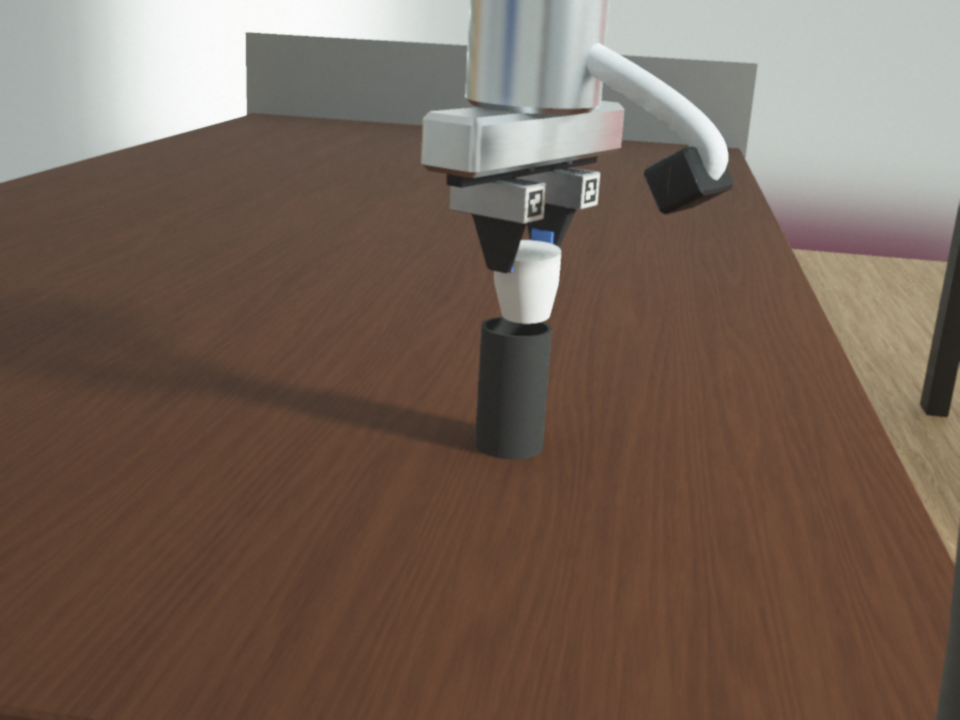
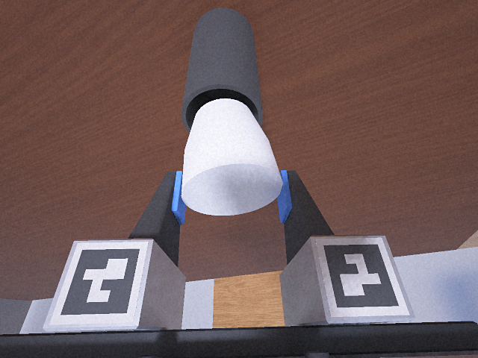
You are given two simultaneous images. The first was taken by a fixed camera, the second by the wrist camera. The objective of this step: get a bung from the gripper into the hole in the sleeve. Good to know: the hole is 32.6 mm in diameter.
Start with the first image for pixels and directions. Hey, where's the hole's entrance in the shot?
(516, 326)
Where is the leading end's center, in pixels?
(525, 314)
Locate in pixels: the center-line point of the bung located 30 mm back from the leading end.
(526, 258)
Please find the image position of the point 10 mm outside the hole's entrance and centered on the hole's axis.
(517, 307)
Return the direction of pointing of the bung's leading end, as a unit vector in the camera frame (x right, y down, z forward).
[0.00, 0.92, 0.40]
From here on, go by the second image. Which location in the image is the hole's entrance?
(222, 119)
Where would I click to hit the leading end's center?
(223, 122)
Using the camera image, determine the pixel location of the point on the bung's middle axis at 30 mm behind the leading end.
(231, 184)
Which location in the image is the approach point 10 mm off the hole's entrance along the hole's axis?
(222, 136)
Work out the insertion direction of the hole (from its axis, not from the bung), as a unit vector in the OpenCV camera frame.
[-0.02, -0.84, 0.54]
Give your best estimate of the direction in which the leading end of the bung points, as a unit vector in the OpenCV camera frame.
[-0.13, -0.83, 0.54]
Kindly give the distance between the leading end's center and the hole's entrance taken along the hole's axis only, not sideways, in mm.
7.7 mm
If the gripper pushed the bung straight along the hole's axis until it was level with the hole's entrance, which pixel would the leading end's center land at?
(224, 110)
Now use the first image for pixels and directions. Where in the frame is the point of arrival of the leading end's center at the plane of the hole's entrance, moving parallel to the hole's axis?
(524, 329)
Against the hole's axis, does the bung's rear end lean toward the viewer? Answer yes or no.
yes
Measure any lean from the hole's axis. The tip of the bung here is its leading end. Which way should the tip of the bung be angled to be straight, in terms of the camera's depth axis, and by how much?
Toward the camera, 5°
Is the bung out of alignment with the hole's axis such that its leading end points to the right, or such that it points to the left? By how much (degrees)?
right, 3 degrees
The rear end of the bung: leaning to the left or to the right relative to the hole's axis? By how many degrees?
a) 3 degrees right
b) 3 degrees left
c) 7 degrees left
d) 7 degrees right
b
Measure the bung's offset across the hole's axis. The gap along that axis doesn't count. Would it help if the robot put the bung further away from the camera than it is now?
Yes
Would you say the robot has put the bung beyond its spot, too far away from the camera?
No
